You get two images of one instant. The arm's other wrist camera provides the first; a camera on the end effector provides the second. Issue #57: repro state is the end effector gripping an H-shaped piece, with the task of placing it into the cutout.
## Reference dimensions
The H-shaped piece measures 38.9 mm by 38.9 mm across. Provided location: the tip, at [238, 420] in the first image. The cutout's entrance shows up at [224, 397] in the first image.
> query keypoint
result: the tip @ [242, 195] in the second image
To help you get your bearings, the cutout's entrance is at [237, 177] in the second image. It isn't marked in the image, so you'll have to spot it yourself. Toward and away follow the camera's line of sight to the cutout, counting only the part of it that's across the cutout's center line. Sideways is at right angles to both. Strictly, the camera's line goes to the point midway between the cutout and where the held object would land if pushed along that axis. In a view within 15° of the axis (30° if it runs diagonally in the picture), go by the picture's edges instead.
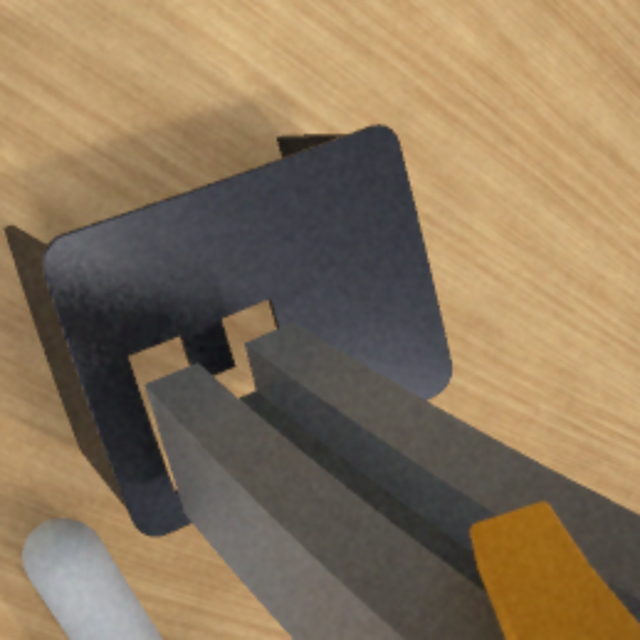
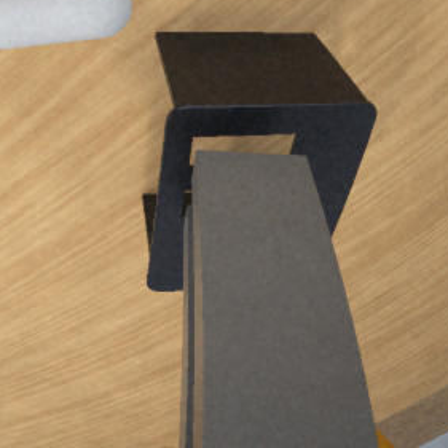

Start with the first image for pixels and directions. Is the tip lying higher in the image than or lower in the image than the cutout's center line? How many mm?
lower, 2.2 mm

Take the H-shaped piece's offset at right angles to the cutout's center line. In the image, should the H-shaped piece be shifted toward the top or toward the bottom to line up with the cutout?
Toward the top

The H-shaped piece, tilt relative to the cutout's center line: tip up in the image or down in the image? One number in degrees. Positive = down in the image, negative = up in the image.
-8

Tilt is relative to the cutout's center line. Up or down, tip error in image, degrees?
Up 8°
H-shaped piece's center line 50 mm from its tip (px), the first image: [356, 522]
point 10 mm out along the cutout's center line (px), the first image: [241, 408]
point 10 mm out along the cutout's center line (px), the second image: [243, 195]
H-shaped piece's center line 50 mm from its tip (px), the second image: [256, 307]
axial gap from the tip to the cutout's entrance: 12.4 mm
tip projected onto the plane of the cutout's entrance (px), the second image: [234, 173]
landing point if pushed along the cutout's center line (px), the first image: [217, 406]

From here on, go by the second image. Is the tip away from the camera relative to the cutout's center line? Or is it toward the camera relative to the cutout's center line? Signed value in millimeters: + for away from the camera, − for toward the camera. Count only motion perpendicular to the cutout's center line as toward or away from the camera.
-2.8
